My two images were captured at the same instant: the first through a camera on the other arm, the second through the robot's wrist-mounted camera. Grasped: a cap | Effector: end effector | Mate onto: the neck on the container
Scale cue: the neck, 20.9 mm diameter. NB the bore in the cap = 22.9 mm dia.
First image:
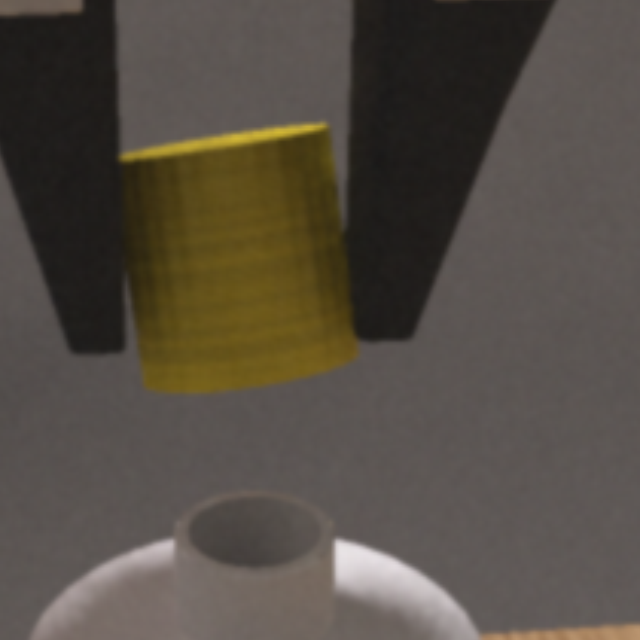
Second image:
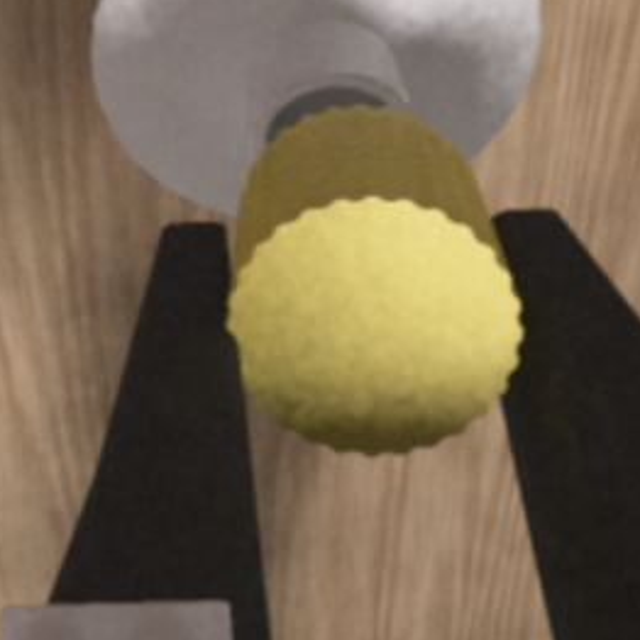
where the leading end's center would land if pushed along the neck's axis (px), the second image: (334, 109)
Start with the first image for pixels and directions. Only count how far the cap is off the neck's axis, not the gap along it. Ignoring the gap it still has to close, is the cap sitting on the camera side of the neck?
No
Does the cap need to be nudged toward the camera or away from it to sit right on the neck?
Toward it
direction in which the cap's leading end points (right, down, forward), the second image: [0.16, -0.30, 0.94]
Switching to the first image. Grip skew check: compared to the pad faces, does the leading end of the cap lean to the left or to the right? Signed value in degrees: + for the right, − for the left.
7
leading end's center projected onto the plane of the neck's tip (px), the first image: (251, 510)
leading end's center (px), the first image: (251, 368)
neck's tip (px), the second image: (332, 141)
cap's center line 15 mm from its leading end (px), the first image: (233, 248)
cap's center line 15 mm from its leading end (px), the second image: (365, 273)
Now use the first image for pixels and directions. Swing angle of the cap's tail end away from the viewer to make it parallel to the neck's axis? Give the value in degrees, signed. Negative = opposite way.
-18
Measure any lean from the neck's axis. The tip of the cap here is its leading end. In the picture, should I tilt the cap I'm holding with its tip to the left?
Yes
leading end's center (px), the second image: (359, 217)
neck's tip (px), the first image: (254, 531)
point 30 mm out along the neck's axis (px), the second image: (368, 307)
